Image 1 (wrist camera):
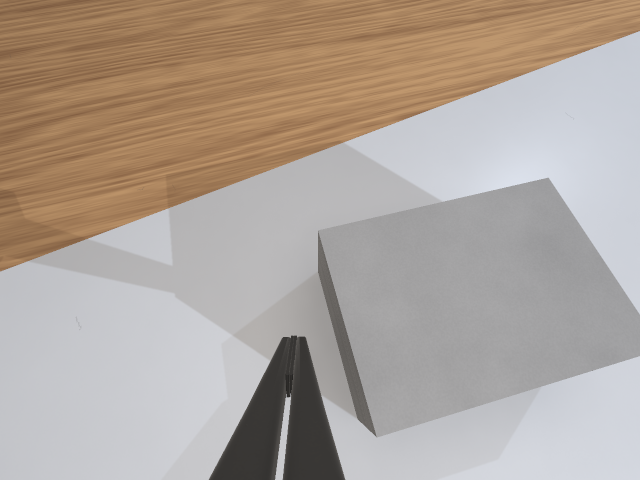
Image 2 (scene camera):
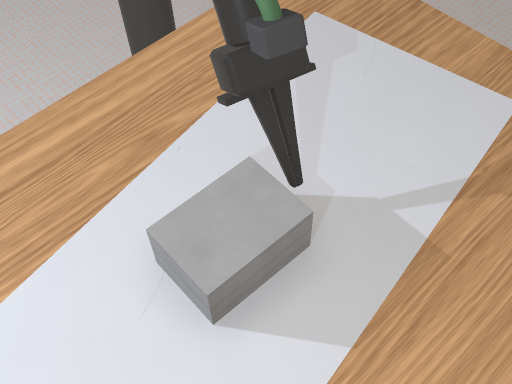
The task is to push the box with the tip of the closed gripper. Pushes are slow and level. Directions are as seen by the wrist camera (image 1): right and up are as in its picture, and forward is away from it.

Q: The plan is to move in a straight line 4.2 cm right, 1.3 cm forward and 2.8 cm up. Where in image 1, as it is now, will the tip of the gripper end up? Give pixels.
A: (381, 279)

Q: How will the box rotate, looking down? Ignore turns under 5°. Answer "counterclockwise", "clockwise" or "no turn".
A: clockwise

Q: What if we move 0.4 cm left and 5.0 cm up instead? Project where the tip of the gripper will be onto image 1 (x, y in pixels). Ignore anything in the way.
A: (286, 235)

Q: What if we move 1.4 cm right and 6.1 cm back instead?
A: (327, 422)

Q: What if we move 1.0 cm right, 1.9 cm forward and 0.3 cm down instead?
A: (316, 339)

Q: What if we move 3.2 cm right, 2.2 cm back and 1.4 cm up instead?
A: (373, 326)

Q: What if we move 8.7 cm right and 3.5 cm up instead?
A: (486, 268)

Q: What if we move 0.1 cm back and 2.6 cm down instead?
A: (294, 404)
